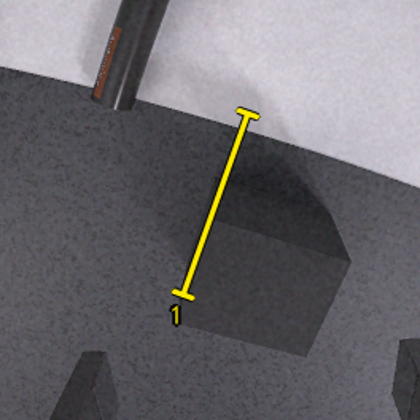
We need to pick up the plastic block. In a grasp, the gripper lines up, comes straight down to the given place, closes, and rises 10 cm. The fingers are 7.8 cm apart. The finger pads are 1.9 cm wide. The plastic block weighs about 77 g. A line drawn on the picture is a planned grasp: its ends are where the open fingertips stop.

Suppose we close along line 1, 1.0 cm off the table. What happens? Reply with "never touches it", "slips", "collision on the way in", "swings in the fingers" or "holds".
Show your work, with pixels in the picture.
Open fingertips: (183, 294) and (247, 113)
Way in: clear.
The fingers overlap it by 3.4 cm from their tips.
Width at the pads: 4.1 cm
Once gripped, the pads press on it head-on.
Weight: about 77 g
Center of mass: (259, 264), 2.1 cm horizontally from the middle of where it's gripped
The pads can hold that.
Answer: holds
